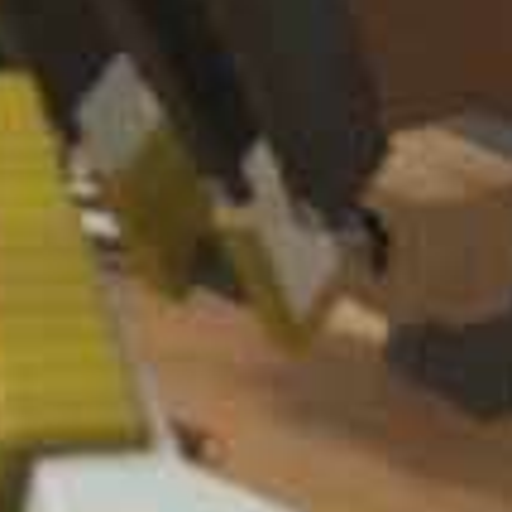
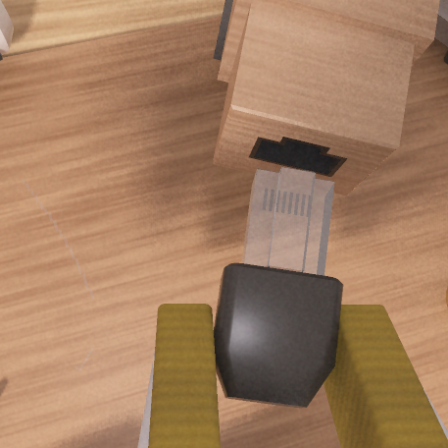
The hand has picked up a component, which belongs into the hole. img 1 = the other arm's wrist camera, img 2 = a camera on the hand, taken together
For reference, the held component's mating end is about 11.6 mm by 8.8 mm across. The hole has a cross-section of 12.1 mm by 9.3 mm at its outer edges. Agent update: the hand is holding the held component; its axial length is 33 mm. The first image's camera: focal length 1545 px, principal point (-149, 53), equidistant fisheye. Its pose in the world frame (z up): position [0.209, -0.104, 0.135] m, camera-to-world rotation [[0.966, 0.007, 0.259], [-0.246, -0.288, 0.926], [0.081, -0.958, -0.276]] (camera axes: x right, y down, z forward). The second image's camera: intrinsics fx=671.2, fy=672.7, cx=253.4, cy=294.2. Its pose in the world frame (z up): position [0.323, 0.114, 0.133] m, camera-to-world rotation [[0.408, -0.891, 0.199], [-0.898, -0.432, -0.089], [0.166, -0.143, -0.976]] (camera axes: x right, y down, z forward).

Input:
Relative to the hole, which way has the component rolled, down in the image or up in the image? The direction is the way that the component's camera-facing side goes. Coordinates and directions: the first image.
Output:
up

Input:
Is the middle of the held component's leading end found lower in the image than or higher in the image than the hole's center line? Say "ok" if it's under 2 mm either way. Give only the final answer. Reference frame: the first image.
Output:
ok

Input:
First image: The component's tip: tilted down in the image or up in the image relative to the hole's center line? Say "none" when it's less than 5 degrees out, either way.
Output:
none

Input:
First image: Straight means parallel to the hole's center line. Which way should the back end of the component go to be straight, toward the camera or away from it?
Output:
Away from the camera, by 3.2°.

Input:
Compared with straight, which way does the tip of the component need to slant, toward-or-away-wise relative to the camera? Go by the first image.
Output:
Toward the camera
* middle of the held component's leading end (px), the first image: (347, 244)
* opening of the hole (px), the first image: (362, 242)
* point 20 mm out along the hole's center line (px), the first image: (283, 258)
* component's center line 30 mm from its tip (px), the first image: (230, 268)
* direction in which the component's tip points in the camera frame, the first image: [0.85, -0.05, 0.52]
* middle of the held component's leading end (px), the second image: (292, 181)
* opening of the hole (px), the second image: (296, 157)
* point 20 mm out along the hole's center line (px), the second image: (273, 285)
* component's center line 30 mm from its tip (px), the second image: (268, 380)
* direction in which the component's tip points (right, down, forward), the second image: [0.13, -0.97, 0.19]
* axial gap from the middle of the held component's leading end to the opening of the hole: 3.9 mm
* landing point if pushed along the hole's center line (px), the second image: (296, 157)
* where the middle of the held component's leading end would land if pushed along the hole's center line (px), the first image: (362, 241)
